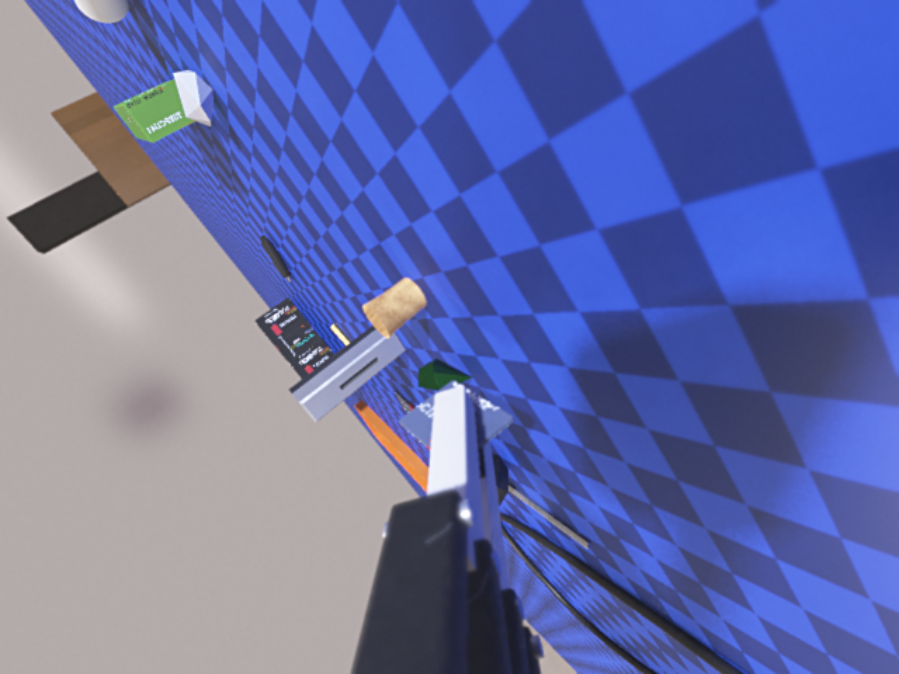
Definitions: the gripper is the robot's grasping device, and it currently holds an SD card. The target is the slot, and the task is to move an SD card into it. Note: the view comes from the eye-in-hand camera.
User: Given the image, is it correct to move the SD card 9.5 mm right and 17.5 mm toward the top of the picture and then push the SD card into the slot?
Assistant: Not yet. That move goes the wrong way. Swing the SD card's back end 2° left and 4° toward the top of the picture, pivoting on its leading end. Twist it 6° counterclockwise, as seen from its back end. Shift the SD card 9.5 mm right and 17.5 mm toward the bottom of the picture. Then guide it straight in.
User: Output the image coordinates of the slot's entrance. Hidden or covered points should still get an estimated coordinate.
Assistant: [359, 373]
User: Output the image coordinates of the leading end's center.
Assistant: [427, 401]
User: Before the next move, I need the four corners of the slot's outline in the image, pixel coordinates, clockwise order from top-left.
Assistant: [339, 386], [376, 356], [379, 360], [342, 390]
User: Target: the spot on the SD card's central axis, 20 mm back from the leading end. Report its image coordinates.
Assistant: [460, 425]
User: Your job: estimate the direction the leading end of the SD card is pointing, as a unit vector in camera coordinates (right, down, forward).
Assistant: [-0.56, -0.27, 0.78]
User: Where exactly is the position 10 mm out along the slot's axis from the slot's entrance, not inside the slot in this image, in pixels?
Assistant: [367, 378]
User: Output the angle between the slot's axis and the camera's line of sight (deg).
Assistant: 27
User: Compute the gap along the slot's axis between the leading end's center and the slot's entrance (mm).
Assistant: 89.8
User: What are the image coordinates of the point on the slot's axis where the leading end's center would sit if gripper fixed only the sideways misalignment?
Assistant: [450, 440]
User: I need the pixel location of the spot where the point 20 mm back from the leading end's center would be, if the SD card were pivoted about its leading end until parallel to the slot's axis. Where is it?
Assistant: [458, 422]
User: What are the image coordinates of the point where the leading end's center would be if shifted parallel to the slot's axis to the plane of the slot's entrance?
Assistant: [340, 343]
